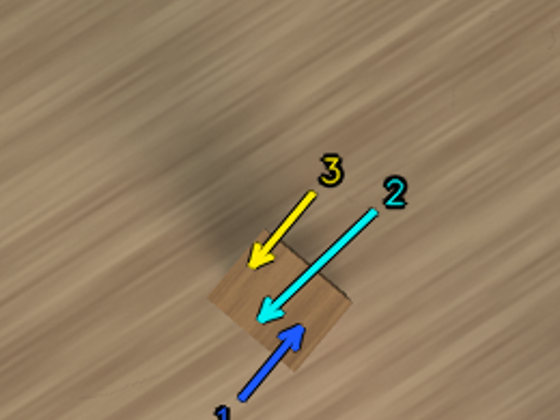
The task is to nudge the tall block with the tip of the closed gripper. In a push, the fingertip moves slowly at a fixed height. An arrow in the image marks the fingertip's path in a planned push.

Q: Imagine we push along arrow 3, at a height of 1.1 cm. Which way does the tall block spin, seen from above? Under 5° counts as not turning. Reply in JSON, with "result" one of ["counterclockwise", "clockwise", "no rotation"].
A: {"result": "counterclockwise"}
